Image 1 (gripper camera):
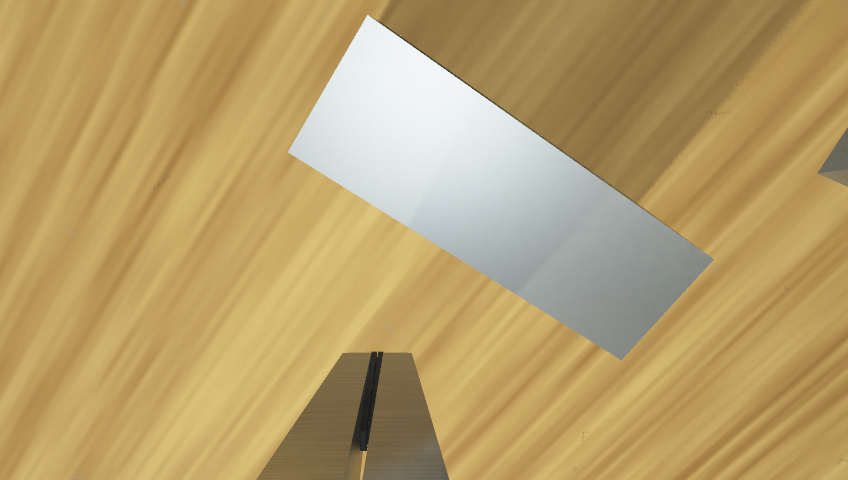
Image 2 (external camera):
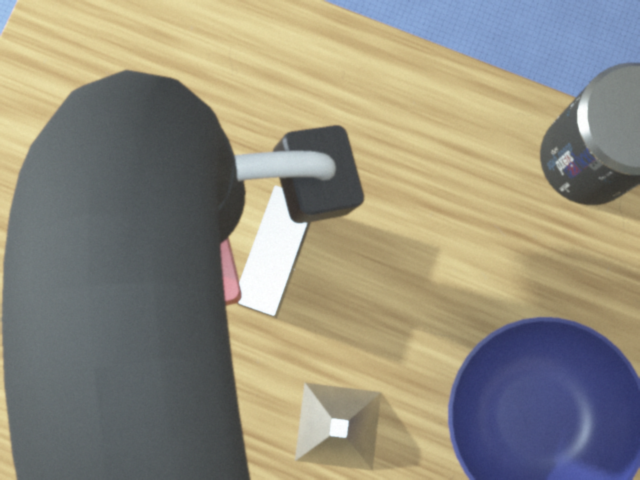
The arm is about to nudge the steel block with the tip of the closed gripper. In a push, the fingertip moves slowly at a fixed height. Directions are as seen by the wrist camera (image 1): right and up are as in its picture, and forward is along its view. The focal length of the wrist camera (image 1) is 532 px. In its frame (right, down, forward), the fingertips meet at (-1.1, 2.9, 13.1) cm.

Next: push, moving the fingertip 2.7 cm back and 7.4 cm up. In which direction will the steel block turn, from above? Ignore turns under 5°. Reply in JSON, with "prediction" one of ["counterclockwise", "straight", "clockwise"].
{"prediction": "clockwise"}

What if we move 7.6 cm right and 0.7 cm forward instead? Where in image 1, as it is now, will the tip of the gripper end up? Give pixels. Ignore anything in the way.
(673, 352)

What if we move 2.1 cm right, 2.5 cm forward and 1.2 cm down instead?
(455, 380)

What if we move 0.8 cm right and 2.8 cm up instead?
(408, 243)
